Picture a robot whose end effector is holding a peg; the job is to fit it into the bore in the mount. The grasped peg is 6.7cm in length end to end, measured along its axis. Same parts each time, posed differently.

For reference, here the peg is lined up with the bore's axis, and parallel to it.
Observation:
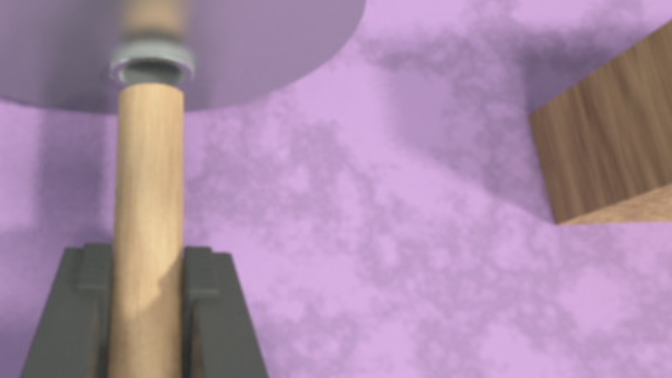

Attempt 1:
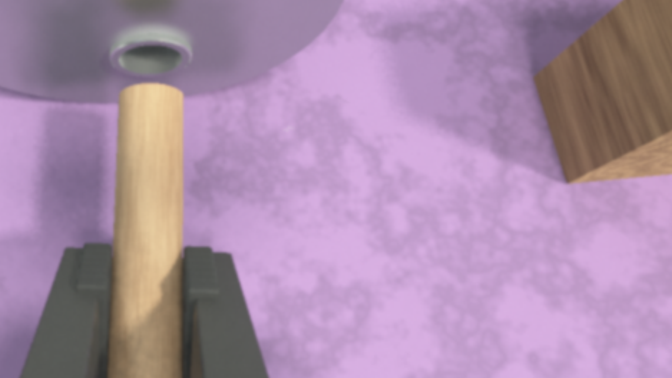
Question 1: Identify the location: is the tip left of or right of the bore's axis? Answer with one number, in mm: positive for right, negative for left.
-0.1

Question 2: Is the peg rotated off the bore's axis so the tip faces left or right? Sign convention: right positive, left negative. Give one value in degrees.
2

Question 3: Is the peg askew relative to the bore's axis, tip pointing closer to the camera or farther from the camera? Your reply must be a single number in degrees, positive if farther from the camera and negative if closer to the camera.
0
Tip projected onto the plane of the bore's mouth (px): x=150, y=54
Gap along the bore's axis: 11.1 mm

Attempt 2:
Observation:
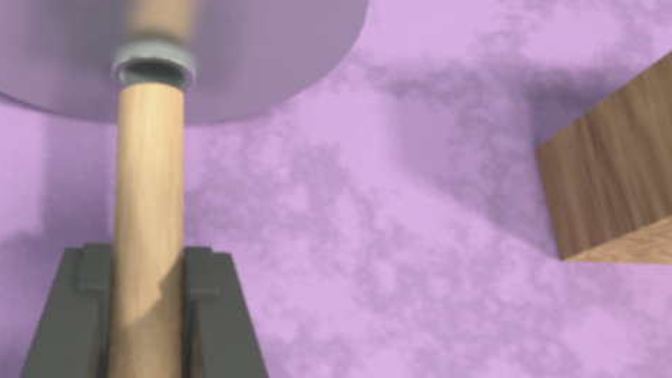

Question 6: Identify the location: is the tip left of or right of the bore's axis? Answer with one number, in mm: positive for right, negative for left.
0.0

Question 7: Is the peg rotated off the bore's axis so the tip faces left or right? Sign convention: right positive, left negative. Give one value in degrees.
-4

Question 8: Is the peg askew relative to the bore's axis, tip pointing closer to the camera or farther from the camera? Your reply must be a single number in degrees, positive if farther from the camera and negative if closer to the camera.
-5
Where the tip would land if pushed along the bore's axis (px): x=152, y=78
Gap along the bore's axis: 4.9 mm

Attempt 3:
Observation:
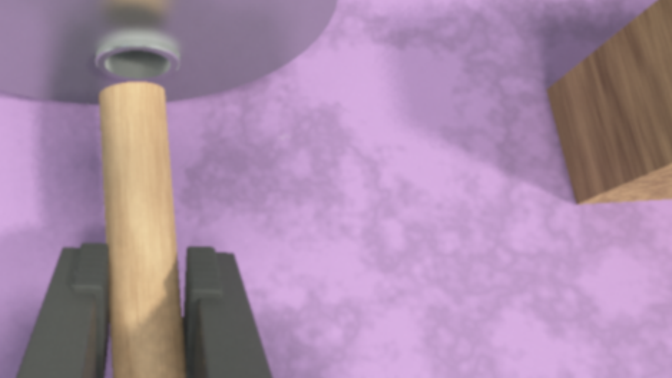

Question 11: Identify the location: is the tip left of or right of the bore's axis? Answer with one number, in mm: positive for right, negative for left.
-1.1

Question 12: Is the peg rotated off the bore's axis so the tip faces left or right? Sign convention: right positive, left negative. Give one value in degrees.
-5

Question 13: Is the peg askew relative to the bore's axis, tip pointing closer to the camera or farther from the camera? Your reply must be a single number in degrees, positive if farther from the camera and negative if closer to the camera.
-2
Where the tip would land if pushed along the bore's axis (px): x=132, y=61
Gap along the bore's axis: 8.1 mm

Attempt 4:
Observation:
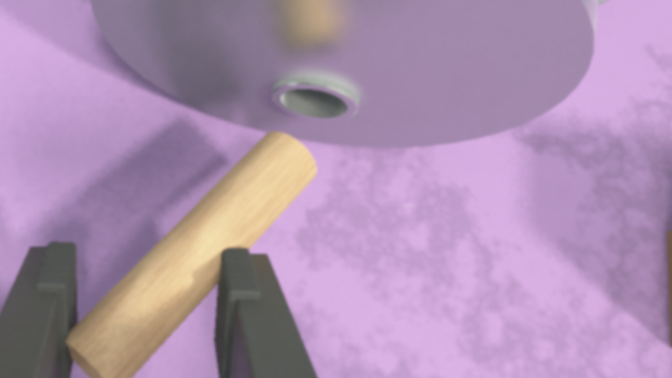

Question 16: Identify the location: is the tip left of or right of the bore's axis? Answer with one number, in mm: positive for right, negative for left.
-2.9

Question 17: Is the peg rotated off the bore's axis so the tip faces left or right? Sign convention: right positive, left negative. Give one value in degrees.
25

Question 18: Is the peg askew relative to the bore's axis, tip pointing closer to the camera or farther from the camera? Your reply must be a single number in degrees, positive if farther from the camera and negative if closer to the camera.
16
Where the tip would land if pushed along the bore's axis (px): x=300, y=106
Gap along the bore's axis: 13.1 mm

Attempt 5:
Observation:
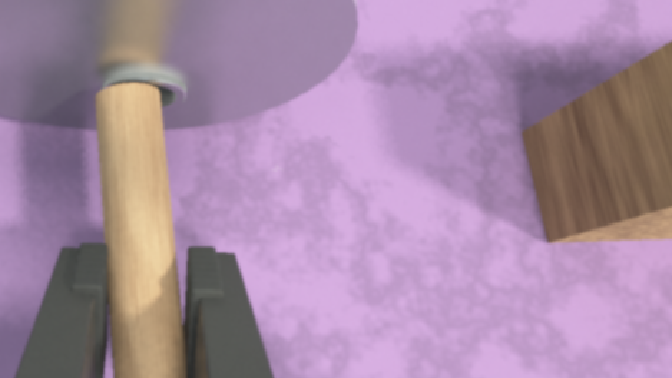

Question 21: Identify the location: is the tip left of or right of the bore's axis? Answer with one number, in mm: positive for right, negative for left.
-3.8

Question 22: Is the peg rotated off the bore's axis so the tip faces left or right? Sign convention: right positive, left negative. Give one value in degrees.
-6

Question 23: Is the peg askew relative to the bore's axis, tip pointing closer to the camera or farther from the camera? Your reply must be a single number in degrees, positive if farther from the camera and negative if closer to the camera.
0
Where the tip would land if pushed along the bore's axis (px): x=127, y=92
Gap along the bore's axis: 1.0 mm

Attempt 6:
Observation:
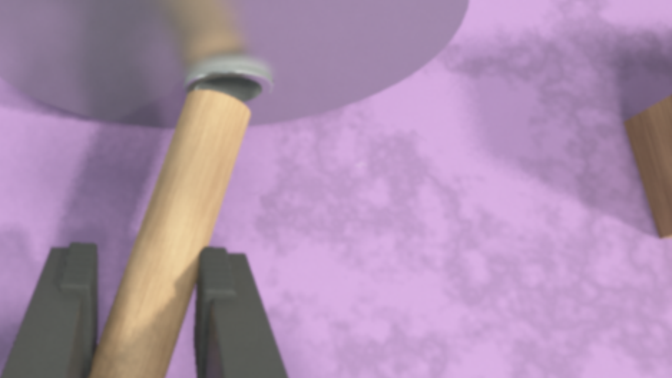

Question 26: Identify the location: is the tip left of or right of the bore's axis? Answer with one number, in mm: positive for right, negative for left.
-2.2

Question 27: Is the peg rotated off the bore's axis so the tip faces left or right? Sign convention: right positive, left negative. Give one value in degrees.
18
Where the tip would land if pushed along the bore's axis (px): x=218, y=93
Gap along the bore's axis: 3.3 mm

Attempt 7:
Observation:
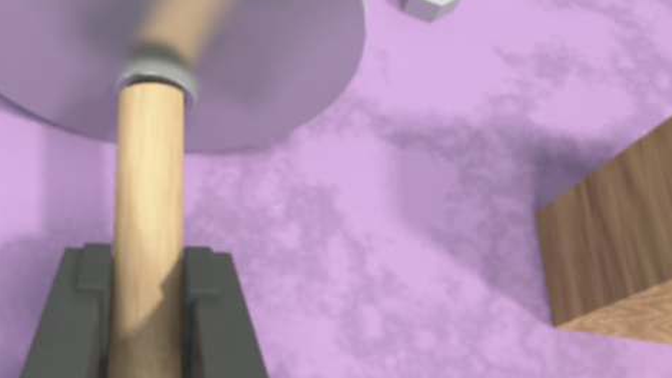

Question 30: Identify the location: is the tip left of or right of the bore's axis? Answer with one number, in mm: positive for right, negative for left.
-0.9

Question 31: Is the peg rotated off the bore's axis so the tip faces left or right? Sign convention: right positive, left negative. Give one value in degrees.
-11

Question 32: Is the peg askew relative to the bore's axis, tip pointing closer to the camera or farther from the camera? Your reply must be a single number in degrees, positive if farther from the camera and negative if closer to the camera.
-9
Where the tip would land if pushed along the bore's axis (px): x=153, y=86
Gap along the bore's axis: 3.1 mm
